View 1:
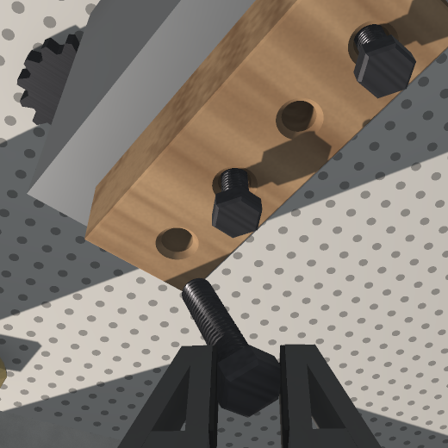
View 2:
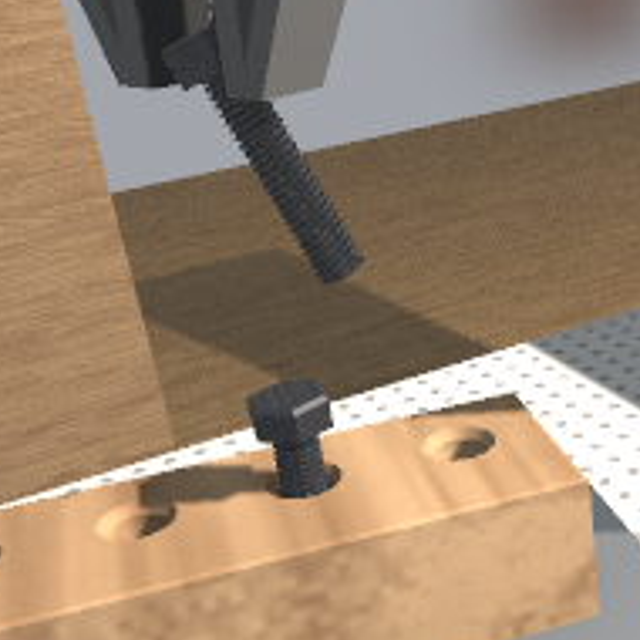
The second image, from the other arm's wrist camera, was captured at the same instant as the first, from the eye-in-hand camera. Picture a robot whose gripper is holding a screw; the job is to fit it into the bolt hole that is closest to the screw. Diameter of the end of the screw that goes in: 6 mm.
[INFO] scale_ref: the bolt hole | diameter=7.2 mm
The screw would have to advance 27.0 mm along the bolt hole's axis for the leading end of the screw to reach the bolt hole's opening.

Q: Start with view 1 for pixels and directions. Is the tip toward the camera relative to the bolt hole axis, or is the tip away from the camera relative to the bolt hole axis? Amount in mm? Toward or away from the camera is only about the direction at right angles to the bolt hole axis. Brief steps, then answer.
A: View 1: tip at (196, 291), bolt hole at (177, 243)
View 2: tip at (343, 271), bolt hole at (458, 443)
Let g be the gap along the axis, d the offset away from view 1's camera, and s the offset to the right in view 1
s ≈ 4.2 mm
In view 1 it looks 8.7 mm out along the axis: 0.65 g + 0.76 d - 0.02 s = 8.7
In view 2 it looks 21.5 mm out along the axis: 0.89 g + 0.34 d + 0.3 s = 21.5
Solving: g = 27.2 mm, d = -11.7 mm
Answer: 11.7 mm toward
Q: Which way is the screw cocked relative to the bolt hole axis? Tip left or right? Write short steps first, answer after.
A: Tip at (196, 291)
20 mm back along its center line: (232, 353)
If it were straight, that would be at (195, 378)
The difference has a component of 35.4 px right
At about 6.2 px/mm, that's 35.4 / 6.2 = 5.7 mm
Its tail end leans asin(5.7 / 20) = 17° that way, so its tip points left
Answer: left
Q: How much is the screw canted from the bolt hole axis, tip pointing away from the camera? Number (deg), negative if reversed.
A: 13
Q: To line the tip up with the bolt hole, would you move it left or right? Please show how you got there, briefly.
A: Tip at (196, 291), bolt hole at (177, 243)
Gap along the axis ≈ 27.0 mm
Pushed straight in, it lands at (197, 204)
Its miss has a component of 18.9 px right
Scale that way ≈ 4.52 px/mm
Offset = 18.9 / 4.52 = 4.2 mm
Answer: left
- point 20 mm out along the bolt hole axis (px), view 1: (174, 307)
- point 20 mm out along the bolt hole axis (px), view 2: (439, 300)
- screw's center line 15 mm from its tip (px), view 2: (274, 156)
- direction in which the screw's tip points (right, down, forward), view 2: [0.43, 0.78, 0.45]
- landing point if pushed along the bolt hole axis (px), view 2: (378, 474)
